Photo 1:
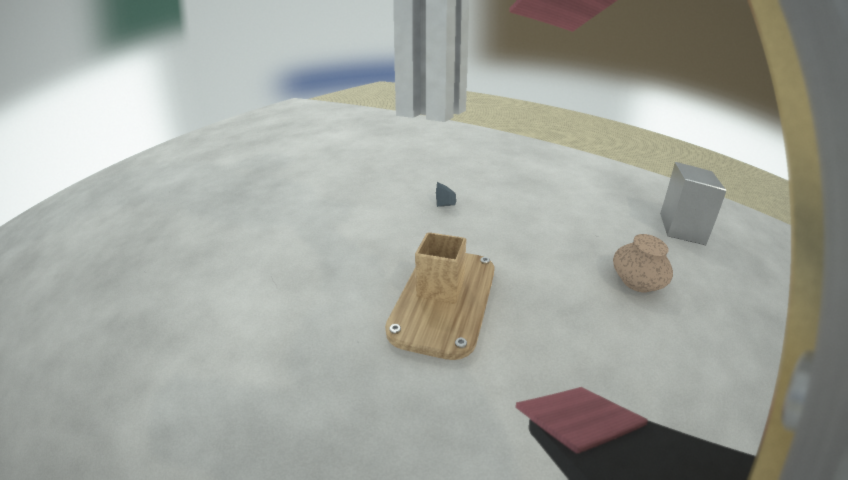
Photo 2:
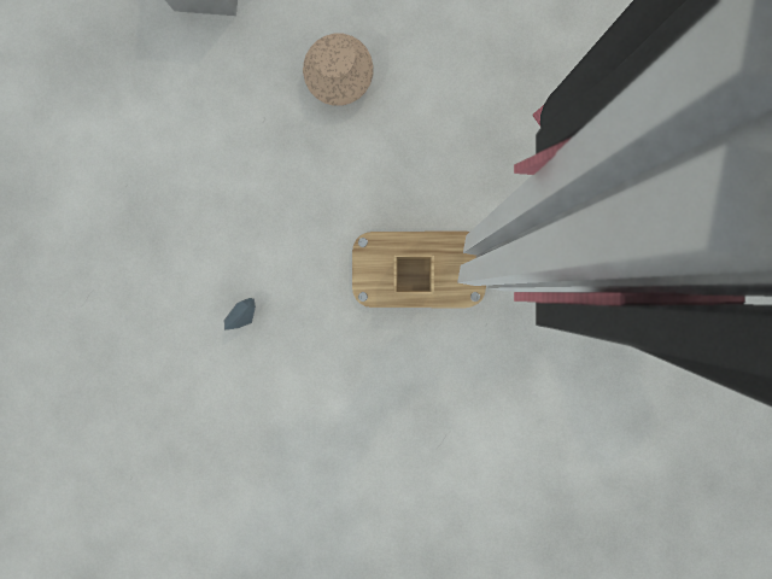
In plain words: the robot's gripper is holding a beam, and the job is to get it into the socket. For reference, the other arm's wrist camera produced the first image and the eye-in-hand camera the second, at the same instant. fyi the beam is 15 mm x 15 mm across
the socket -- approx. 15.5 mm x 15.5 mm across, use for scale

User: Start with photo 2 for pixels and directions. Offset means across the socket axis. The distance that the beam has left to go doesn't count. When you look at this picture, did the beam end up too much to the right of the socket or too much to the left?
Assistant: right
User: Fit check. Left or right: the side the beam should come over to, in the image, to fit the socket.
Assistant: Left
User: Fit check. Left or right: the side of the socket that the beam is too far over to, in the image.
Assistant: Right
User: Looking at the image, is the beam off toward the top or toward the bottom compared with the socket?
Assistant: It's off toward the top of the image.
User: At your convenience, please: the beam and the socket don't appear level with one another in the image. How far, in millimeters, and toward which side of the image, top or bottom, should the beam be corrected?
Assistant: Toward the bottom, 2 mm
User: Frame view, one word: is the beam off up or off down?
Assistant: up
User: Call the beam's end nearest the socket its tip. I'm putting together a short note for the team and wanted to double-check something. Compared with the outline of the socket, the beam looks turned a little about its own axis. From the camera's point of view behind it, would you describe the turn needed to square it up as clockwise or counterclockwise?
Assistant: Counterclockwise
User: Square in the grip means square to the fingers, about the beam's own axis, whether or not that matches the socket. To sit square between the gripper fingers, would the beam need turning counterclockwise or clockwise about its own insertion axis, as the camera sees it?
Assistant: Counterclockwise
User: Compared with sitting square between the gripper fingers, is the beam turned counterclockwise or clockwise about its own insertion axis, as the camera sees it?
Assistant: Clockwise
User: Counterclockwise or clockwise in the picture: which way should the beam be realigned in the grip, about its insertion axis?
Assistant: counterclockwise
